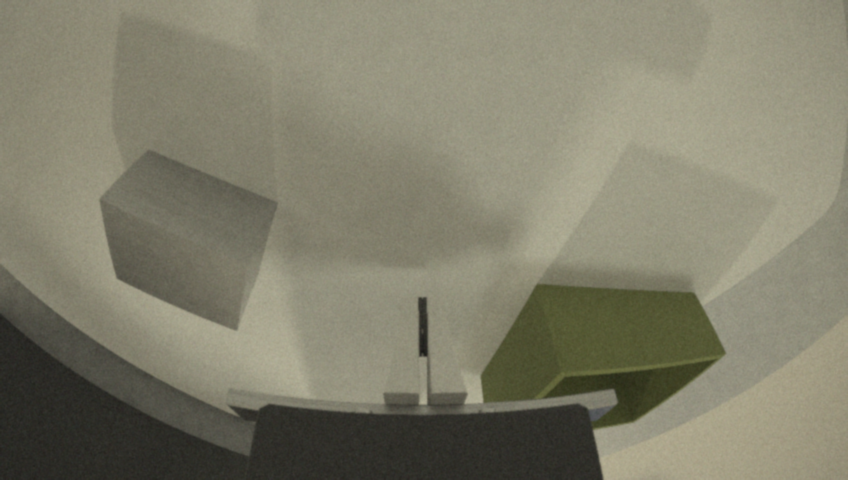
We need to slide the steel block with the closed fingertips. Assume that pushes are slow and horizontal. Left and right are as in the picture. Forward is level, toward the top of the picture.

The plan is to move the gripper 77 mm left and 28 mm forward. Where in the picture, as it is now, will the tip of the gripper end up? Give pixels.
(216, 250)

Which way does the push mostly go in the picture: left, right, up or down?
left

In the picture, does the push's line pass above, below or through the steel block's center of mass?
Through it

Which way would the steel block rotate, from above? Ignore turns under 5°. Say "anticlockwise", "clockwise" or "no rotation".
no rotation
